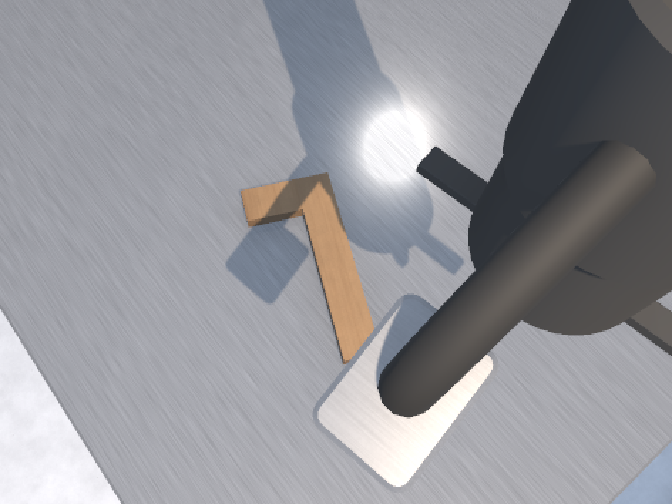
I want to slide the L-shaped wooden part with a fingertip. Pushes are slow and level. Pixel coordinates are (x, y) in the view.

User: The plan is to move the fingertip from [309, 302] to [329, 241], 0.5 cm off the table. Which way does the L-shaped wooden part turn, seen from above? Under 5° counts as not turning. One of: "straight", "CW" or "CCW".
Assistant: CCW
